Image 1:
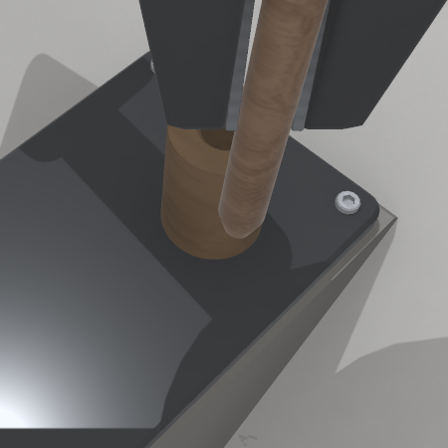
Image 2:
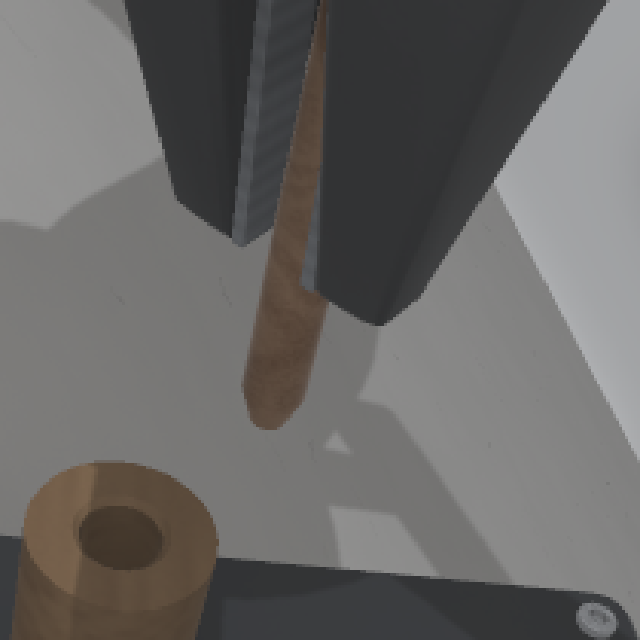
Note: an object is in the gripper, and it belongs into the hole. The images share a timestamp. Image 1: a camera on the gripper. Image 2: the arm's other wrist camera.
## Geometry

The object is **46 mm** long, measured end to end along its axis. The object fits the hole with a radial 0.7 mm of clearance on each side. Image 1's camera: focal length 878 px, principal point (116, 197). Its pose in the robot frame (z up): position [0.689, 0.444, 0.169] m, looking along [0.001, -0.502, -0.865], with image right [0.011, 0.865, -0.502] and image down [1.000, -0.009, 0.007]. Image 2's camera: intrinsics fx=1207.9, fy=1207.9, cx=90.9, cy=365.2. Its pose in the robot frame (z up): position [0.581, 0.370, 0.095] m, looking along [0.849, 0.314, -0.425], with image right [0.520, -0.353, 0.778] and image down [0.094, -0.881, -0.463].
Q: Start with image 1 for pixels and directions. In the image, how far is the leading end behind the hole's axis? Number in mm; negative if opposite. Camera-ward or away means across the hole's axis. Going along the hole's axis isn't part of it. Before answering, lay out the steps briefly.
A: Image 1: leading end at (237, 227), hole at (225, 127)
Image 2: leading end at (267, 417), hole at (121, 531)
Let g be the gap along the axis, d the offset away from image 1's camera, and s the offset to the right in image 1
s ≈ 4.4 mm
In image 1 it looks -13.4 mm out along the axis: 0.63 g + 0.77 d - 0.02 s = -13.4
In image 2 it looks 14.0 mm out along the axis: 0.67 g - 0.48 d + 0.56 s = 14.0
Solving: g = 3.0 mm, d = -19.8 mm
=> -19.8

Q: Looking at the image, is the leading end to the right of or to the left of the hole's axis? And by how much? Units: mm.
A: 4.4 mm right

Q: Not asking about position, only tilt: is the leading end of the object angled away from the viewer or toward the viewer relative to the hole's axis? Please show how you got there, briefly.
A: If it were straight, the object would be seen about 33° from end-on
It's seen about 35° from end-on
Its tail end leans 35 - 33 = 2° away from the viewer, so its leading end points toward the viewer
=> toward

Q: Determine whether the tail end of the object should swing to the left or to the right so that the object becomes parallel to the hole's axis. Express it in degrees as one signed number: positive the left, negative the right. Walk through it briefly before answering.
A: Leading end at (237, 227)
30 mm back along its center line: (275, 77)
If it were straight, that would be at (268, 82)
The difference has a component of 5.5 px to the right
At about 9.11 px/mm, that's 5.5 / 9.11 = 0.6 mm
Its tail end leans asin(0.6 / 30) = 1° that way, so its leading end points to the left
=> 1
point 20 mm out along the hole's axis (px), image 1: (241, 35)
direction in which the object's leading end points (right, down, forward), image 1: [-0.03, 0.58, 0.81]
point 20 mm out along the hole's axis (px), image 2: (153, 368)
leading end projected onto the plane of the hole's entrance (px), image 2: (260, 438)
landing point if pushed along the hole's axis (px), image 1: (235, 238)

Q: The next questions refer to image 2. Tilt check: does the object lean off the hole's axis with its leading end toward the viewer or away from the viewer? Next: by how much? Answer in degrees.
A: 1 degree away
